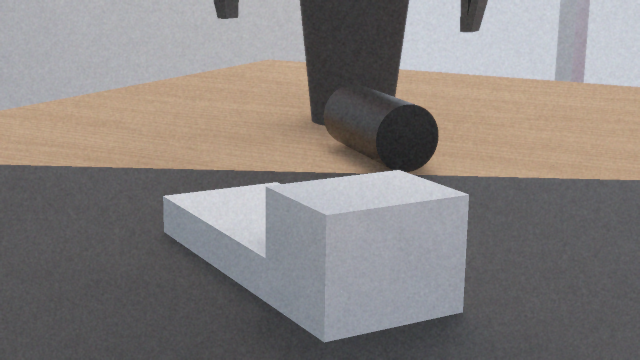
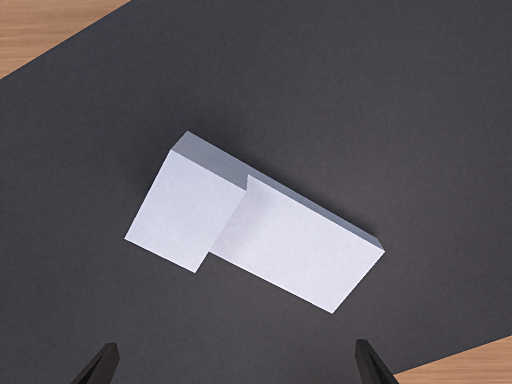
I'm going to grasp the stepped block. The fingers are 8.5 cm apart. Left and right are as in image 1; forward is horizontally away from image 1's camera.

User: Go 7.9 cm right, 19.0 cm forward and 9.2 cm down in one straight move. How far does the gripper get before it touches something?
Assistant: About 15.4 cm
